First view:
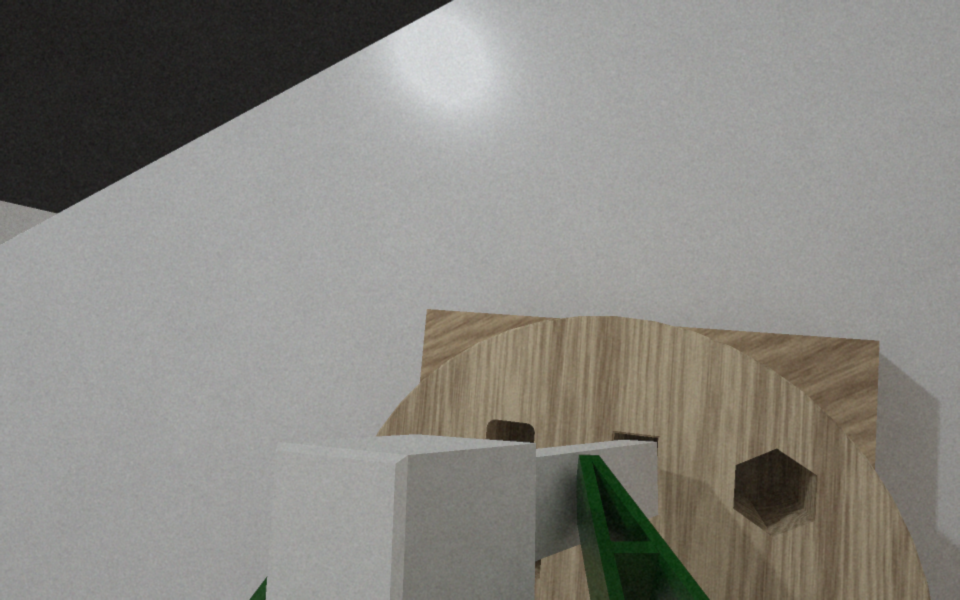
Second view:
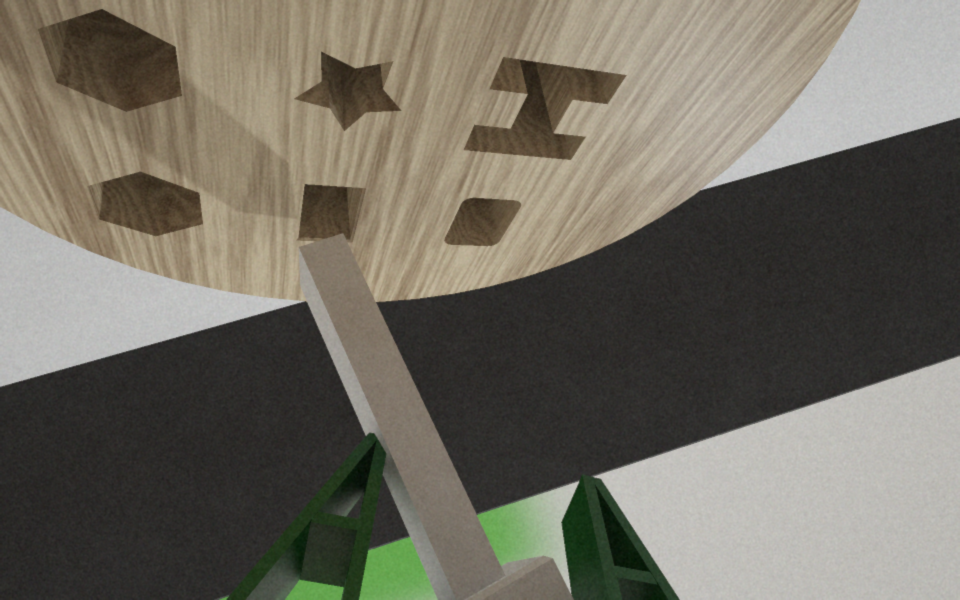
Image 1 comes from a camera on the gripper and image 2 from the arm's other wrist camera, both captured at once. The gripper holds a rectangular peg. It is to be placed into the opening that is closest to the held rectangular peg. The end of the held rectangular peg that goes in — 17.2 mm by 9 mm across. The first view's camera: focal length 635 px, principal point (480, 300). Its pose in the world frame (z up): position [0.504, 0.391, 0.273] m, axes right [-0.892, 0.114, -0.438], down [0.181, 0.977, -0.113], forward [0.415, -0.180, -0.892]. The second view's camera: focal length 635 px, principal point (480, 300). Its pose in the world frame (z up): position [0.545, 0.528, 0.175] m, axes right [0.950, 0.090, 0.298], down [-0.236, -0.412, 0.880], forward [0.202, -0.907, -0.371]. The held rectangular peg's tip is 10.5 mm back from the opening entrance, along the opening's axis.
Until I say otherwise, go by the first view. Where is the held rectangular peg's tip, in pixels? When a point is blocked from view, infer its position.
(639, 476)

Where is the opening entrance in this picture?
(633, 473)

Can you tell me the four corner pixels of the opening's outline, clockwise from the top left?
(614, 432), (658, 438), (653, 514), (609, 507)

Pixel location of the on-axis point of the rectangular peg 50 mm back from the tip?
(535, 500)

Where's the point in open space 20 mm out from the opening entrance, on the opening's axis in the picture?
(628, 486)

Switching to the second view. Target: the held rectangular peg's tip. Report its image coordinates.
(320, 260)

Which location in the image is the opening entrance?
(329, 215)

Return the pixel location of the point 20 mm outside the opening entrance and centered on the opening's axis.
(333, 299)

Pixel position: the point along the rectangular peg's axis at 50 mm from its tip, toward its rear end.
(424, 488)

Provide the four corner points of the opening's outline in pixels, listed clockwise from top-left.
(304, 185), (363, 189), (350, 241), (298, 239)

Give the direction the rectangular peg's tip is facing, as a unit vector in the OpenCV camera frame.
[-0.45, -0.85, 0.28]

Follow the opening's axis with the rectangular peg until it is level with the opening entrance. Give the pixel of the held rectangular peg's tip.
(318, 218)

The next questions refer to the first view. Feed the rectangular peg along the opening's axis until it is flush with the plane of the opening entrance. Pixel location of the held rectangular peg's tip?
(641, 469)

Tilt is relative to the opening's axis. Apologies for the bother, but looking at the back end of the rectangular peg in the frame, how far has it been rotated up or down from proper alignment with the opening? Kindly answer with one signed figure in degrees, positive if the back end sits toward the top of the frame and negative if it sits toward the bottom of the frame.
+3°

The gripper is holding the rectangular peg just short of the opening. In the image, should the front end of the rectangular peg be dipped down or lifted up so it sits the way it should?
up

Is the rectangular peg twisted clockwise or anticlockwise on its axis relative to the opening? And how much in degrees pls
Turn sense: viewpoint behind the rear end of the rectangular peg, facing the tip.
Anticlockwise, 5°

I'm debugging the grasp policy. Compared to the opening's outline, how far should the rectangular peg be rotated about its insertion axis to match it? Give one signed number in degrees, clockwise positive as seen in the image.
5°

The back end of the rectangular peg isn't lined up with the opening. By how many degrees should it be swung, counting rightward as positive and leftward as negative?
+19°

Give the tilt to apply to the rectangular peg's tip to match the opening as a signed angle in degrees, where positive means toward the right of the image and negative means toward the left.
-19°

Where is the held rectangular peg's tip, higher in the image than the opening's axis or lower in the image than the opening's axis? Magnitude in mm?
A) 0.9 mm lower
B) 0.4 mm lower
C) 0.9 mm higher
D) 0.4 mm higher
C

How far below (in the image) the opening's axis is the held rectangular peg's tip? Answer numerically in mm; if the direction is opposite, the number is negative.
-0.9

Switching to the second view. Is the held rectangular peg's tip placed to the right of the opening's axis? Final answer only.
No

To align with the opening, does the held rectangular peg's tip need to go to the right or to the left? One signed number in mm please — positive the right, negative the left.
2.1

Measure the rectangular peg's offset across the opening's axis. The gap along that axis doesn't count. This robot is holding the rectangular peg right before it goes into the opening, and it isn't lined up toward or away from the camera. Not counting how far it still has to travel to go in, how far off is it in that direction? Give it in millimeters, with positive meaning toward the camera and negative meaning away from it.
-0.8 mm

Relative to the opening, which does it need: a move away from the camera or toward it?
toward
